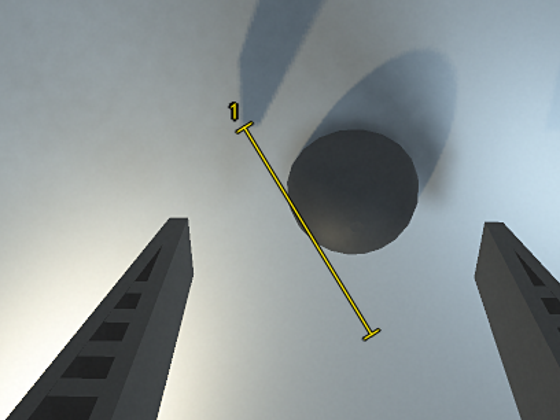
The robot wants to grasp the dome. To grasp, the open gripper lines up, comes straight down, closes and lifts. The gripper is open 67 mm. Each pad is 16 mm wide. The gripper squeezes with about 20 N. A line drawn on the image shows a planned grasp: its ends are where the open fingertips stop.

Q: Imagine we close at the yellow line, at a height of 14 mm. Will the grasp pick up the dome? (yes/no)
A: no
